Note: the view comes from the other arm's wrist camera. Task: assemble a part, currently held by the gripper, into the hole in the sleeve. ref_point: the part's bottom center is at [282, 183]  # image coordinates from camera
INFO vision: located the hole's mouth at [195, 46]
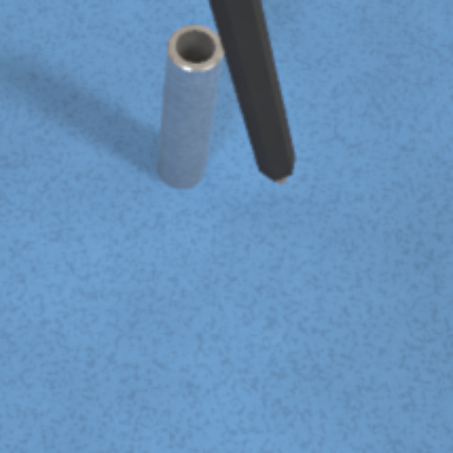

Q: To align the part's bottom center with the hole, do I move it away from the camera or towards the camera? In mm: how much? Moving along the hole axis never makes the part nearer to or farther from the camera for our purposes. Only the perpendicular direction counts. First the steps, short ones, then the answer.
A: Bottom at [282, 183], hole at [195, 46]
Gap along the axis ≈ 10.4 mm
Pushed straight in, it lands at [274, 208]
Its miss has a component of 145.0 px towards the camera
Scale that way ≈ 4.24 px/mm
Offset = 145.0 / 4.24 = 34.2 mm
Answer: away, 34.2 mm
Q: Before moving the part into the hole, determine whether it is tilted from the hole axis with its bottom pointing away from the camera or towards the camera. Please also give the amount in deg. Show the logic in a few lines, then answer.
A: Bottom at [282, 183]
50 mm back along its center line: [248, 51]
If it were straight, that would be at [326, 24]
The difference has a component of 34.0 px towards the camera
At about 5.46 px/mm, that's 34.0 / 5.46 = 6.2 mm
Its upper end leans asin(6.2 / 50) = 7° that way, so its bottom points away from the camera
Answer: away, 7 degrees
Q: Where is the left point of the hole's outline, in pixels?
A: [175, 43]
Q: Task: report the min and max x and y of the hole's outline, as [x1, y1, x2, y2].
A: [175, 30, 215, 63]
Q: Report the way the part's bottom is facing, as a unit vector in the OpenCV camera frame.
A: [0.22, 0.41, 0.88]
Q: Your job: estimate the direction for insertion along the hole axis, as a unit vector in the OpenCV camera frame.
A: [-0.01, 0.49, 0.87]
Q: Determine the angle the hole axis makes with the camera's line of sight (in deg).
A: 35 degrees
